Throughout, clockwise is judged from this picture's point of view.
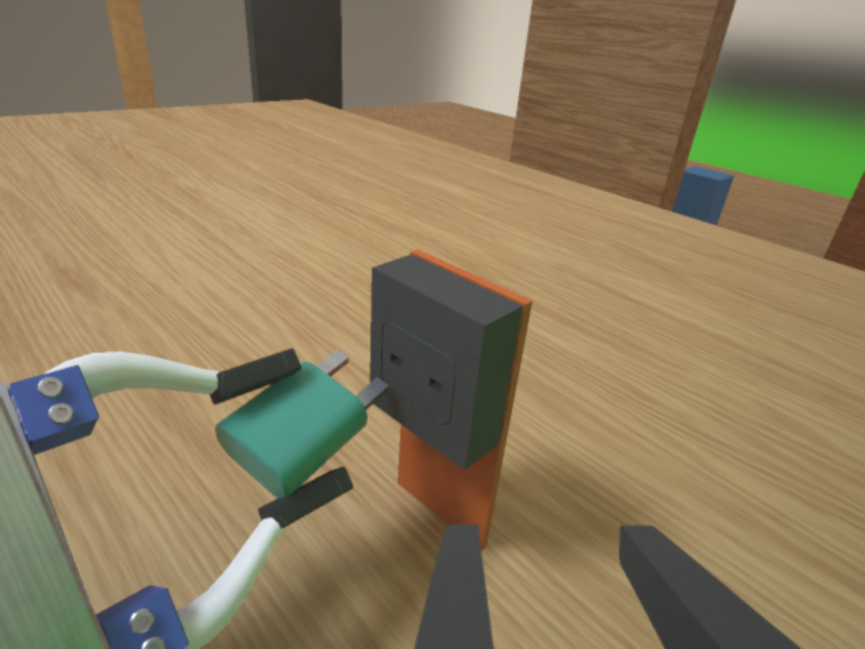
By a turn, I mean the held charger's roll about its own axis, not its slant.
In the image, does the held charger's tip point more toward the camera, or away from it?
Away
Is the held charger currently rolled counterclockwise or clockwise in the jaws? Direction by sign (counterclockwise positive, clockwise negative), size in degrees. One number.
31
